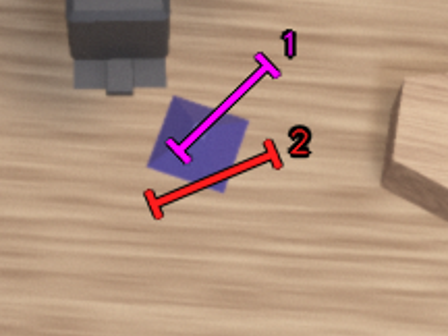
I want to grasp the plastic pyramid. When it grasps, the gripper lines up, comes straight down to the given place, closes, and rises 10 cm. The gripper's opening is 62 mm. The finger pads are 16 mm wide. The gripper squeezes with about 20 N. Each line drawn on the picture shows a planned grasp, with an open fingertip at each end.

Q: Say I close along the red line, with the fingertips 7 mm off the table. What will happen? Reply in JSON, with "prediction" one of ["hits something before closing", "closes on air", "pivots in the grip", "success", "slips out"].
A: {"prediction": "slips out"}
